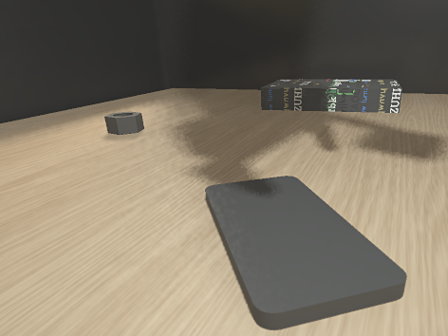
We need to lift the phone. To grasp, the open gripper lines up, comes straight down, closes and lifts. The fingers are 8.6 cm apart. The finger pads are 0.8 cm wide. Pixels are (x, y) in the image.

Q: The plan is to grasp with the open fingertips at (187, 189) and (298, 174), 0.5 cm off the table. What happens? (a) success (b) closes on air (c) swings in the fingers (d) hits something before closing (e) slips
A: b
